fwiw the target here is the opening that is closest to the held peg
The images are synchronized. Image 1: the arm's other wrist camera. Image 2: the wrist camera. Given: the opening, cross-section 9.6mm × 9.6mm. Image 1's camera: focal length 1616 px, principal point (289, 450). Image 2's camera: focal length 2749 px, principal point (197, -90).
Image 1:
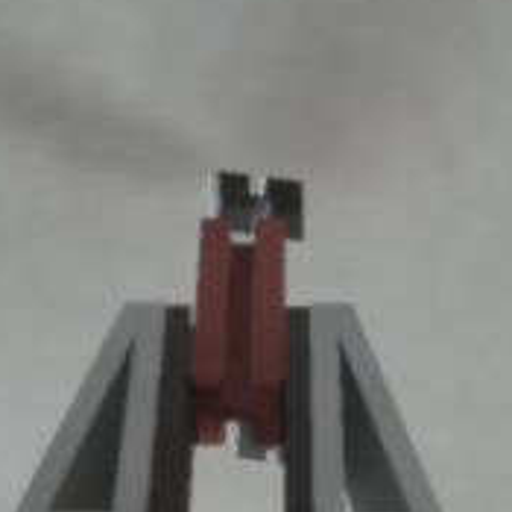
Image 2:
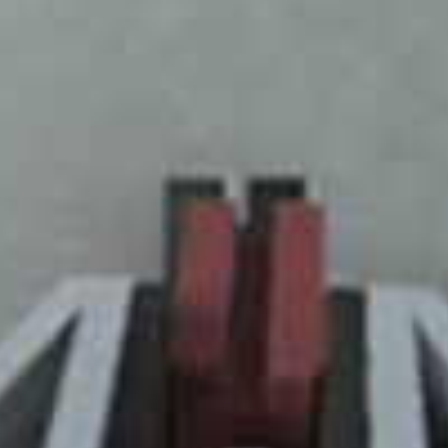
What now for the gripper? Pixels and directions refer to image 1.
Swing the held peg's back end 7° left and 18° away from the camera, pivoting on its tip. Then guide it straight in.
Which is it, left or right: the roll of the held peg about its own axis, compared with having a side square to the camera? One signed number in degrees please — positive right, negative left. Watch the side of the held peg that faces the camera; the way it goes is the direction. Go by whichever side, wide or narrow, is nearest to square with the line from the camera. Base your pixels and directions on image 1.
-2
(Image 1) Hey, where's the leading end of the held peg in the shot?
(244, 249)
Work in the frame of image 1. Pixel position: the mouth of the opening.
(256, 206)
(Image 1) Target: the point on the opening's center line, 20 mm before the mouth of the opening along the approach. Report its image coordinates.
(218, 365)
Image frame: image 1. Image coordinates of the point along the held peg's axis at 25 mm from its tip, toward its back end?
(238, 412)
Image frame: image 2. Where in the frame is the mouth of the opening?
(238, 252)
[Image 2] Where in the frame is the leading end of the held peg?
(255, 260)
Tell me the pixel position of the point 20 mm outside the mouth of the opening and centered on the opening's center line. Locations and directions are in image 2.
(290, 283)
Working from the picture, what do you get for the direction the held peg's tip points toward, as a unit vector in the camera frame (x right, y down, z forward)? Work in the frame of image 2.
[0.05, -0.25, 0.97]
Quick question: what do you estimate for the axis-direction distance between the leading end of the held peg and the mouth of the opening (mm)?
5.7 mm
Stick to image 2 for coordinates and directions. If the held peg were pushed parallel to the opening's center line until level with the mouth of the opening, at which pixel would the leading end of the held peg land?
(242, 252)
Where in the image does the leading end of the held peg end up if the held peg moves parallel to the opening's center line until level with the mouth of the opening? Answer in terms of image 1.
(254, 206)
